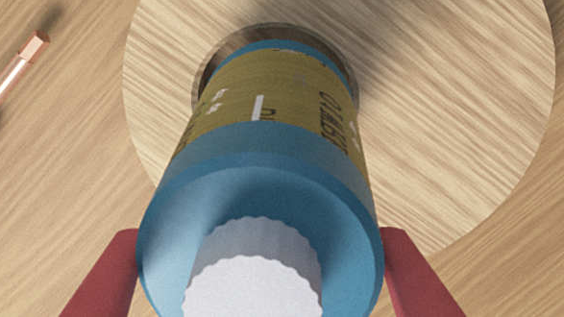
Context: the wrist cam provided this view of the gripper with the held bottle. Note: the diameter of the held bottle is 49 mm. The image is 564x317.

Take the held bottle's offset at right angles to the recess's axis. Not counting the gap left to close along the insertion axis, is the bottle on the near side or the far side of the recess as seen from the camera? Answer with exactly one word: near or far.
far

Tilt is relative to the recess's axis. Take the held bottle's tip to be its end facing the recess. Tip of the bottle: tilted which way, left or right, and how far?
2° to the right

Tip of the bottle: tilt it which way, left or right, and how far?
2° to the left

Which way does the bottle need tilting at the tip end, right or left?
Left

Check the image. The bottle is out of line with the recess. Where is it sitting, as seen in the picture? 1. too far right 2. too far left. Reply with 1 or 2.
1
